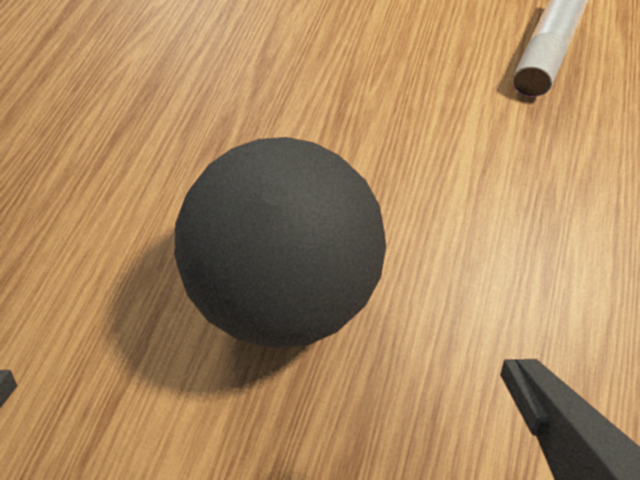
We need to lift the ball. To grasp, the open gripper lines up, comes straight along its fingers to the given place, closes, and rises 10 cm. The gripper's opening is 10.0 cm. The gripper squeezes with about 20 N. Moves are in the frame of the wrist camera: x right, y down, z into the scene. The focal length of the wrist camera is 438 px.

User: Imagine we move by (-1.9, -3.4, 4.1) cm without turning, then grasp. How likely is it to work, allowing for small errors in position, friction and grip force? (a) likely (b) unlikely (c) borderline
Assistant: c

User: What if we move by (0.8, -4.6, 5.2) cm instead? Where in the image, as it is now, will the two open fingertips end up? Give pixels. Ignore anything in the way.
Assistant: (153, 182) and (461, 179)
